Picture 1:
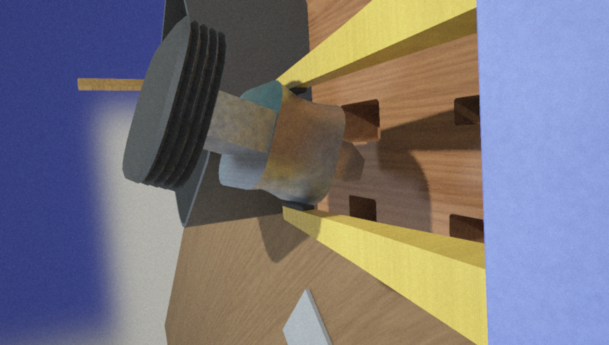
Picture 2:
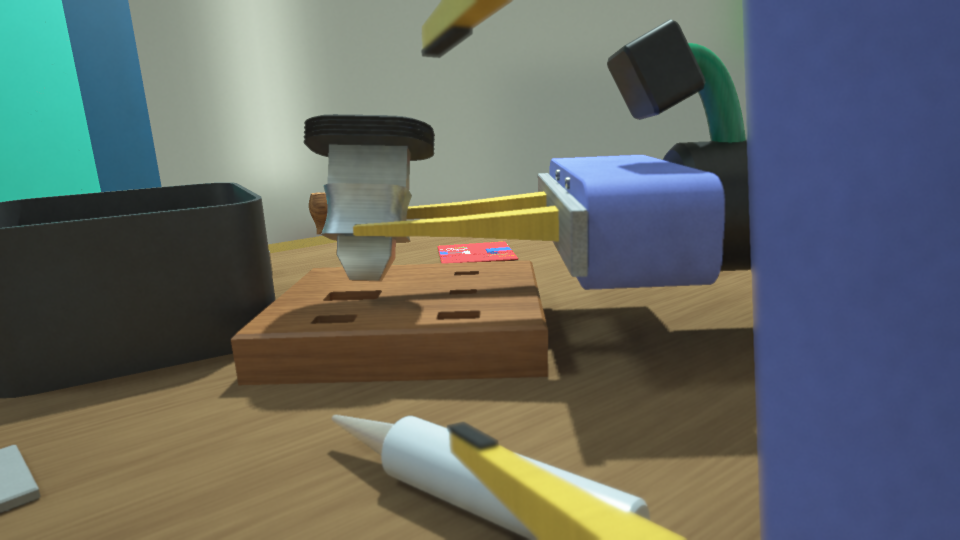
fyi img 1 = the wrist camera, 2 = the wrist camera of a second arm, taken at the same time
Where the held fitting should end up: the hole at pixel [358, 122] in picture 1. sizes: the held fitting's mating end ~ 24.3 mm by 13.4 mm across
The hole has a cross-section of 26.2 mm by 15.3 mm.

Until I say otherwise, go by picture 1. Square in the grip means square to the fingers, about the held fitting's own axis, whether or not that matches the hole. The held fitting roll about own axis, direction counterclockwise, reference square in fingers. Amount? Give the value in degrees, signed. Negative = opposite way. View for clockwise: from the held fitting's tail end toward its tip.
-1
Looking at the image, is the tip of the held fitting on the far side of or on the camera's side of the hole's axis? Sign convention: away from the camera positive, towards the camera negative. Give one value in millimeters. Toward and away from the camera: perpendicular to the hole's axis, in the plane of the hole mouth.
-10.2
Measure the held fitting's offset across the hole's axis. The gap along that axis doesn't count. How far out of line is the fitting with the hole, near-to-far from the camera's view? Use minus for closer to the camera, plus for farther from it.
-10.2 mm
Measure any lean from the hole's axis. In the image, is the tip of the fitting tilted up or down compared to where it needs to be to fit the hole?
down
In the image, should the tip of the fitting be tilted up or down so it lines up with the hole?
up
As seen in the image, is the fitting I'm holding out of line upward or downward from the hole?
downward
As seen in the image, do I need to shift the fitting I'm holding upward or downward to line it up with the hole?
upward
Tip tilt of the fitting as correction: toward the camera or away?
As correction, the tip should be tilted 4° toward the camera.
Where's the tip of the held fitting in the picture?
[350, 169]
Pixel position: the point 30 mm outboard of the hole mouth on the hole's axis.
[288, 124]
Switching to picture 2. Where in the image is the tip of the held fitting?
[365, 280]
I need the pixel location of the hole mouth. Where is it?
[353, 295]
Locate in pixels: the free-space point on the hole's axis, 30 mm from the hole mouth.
[346, 233]
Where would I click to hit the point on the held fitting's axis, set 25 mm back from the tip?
[367, 225]
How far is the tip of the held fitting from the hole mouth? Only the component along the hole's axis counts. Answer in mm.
11.6 mm
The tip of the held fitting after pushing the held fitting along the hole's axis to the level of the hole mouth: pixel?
[368, 305]
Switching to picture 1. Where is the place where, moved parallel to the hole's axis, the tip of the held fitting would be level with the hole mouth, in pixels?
[377, 166]
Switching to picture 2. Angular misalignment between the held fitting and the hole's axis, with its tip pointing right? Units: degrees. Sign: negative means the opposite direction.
-8
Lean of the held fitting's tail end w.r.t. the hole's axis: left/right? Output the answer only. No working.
Right
